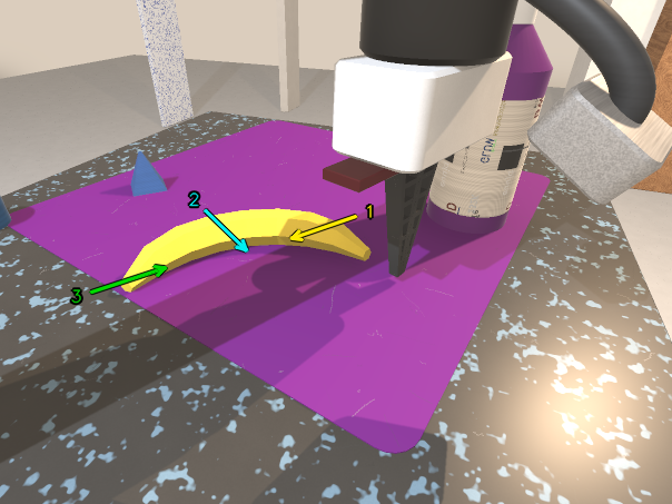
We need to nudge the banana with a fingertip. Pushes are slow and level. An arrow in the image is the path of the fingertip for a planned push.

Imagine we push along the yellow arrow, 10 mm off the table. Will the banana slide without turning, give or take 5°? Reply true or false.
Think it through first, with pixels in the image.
The push goes from (355, 216) to (292, 238).
In the image, it goes mostly left.
The center of mass is at (247, 236).
The push's line passes below the center of mass.
Pushing left, below the center of mass, turns it clockwise.
Answer: false
